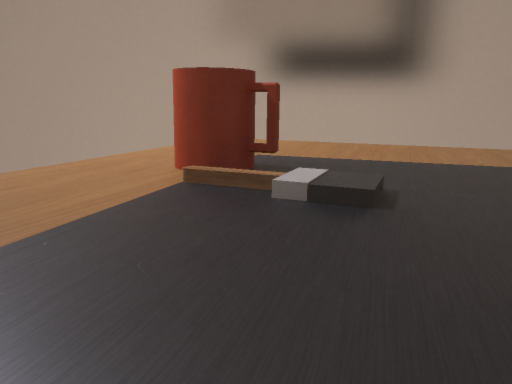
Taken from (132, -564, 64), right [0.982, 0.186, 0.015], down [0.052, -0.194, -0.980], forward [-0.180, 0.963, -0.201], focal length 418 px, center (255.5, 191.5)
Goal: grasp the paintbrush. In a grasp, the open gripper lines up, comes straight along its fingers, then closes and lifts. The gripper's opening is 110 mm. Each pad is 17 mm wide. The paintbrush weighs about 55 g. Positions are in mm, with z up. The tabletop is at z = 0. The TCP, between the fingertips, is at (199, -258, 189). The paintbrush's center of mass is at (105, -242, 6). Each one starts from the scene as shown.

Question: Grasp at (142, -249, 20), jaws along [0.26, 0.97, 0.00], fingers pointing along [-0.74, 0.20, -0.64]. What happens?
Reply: The fingers miss it, and close on air.

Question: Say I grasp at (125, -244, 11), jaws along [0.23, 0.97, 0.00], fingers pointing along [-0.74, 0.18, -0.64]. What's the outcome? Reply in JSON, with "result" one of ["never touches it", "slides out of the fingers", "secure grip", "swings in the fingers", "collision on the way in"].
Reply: {"result": "secure grip"}

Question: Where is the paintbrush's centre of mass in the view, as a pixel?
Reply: (298, 182)

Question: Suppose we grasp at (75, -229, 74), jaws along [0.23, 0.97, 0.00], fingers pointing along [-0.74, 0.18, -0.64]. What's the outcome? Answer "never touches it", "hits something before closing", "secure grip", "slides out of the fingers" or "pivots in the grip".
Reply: never touches it

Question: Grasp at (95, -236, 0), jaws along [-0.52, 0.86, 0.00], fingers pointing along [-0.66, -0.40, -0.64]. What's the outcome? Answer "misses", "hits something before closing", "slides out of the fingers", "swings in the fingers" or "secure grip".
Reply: hits something before closing

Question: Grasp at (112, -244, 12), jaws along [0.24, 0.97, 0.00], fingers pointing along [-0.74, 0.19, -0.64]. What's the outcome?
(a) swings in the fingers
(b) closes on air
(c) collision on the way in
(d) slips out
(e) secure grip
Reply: e

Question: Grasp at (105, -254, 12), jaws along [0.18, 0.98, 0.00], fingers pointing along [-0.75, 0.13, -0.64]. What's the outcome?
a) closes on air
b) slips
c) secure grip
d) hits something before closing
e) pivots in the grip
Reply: c
